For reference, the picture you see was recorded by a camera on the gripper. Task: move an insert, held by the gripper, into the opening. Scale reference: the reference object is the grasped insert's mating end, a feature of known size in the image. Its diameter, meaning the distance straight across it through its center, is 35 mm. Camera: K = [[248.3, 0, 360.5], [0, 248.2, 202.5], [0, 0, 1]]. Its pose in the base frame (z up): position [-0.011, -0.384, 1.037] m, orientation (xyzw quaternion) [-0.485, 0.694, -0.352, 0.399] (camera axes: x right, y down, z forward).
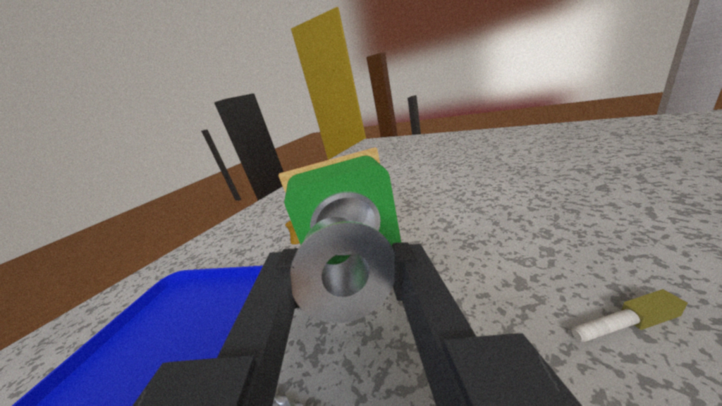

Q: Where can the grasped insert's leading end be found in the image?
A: (335, 247)

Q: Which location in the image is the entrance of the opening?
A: (346, 225)

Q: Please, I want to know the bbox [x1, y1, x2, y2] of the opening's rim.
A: [315, 197, 375, 251]

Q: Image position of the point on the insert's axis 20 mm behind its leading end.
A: (341, 262)

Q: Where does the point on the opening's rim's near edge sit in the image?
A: (339, 198)

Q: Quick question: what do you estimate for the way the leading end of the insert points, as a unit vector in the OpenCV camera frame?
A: [-0.25, -0.20, 0.95]

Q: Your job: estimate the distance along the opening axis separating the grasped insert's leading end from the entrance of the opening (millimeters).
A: 13.1

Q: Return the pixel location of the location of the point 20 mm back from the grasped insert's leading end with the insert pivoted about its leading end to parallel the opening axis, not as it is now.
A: (339, 269)

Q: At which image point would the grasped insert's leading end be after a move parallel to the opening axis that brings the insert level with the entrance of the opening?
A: (332, 235)

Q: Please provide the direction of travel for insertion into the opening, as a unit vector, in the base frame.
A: [1.00, 0.00, 0.00]

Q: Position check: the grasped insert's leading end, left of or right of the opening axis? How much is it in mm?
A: 9.6 mm left

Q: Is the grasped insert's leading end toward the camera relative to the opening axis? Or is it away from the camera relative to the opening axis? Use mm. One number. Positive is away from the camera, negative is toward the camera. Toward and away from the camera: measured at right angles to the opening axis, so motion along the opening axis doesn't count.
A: 3.9

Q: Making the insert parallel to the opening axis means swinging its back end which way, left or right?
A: left

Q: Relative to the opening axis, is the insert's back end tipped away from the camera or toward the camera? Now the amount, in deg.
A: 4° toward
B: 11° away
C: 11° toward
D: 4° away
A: C

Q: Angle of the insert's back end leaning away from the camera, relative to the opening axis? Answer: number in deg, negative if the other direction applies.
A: -11

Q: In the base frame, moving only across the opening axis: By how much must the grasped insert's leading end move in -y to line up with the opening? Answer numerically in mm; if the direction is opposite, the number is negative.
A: 9.7

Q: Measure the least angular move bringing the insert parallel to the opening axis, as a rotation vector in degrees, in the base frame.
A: [0, -11, -5]

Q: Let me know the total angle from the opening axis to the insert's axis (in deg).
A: 12
